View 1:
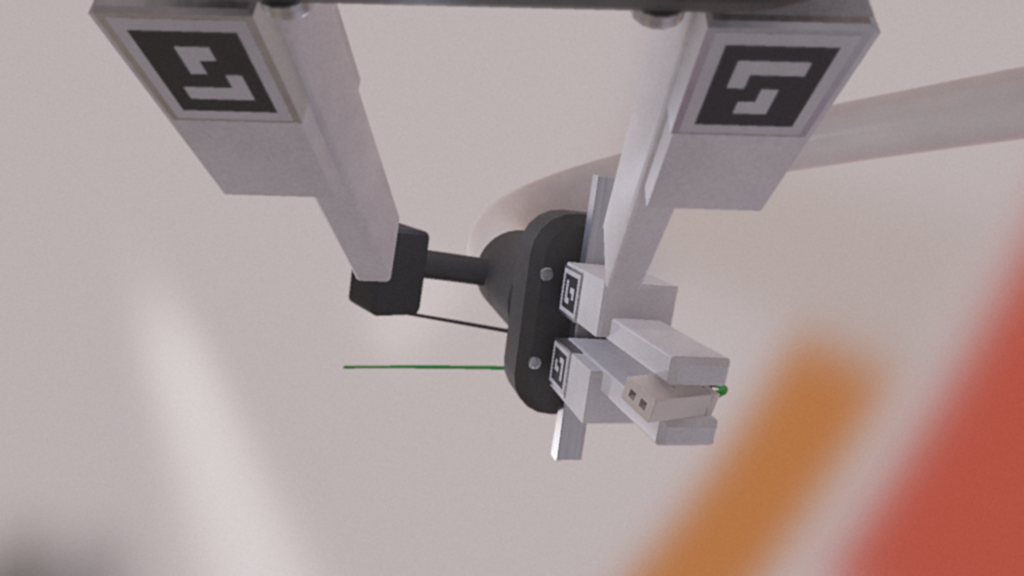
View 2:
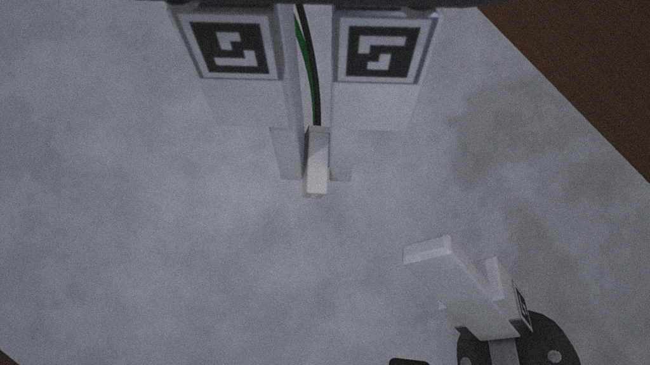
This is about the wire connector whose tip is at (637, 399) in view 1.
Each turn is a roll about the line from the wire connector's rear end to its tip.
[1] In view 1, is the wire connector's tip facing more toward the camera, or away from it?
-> toward

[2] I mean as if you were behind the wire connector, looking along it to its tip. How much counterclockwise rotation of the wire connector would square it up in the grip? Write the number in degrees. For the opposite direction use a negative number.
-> -12
